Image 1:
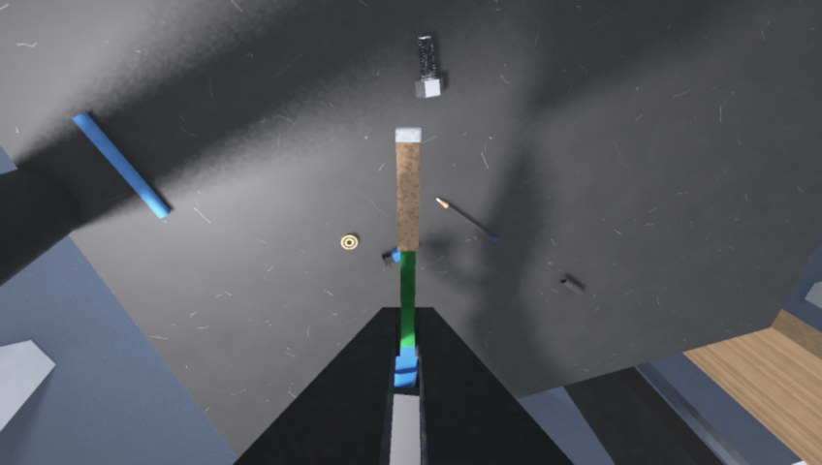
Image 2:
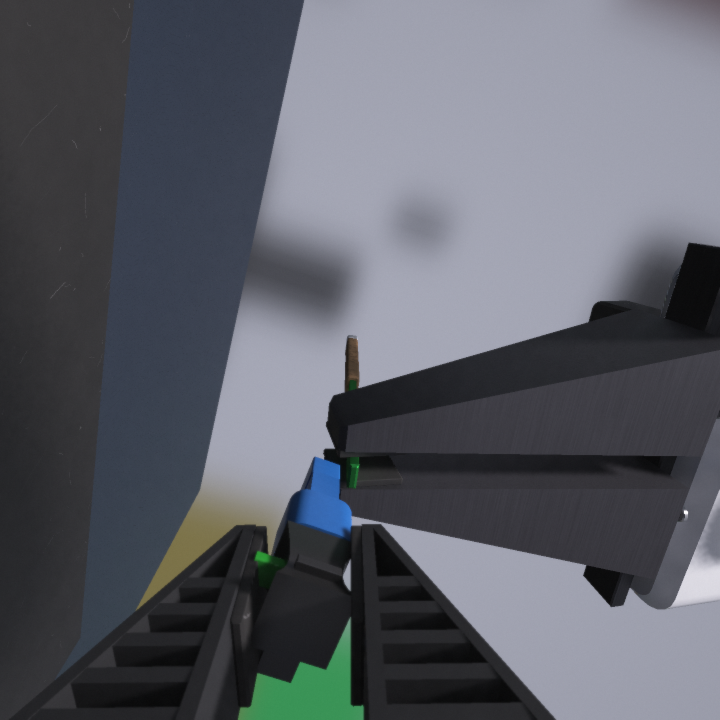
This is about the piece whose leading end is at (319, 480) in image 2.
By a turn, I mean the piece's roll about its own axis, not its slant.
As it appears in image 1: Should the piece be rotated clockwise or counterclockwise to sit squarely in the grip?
Clockwise

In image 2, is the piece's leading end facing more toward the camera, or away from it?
Away

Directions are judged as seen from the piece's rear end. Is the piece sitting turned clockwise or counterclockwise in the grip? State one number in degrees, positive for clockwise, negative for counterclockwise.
21
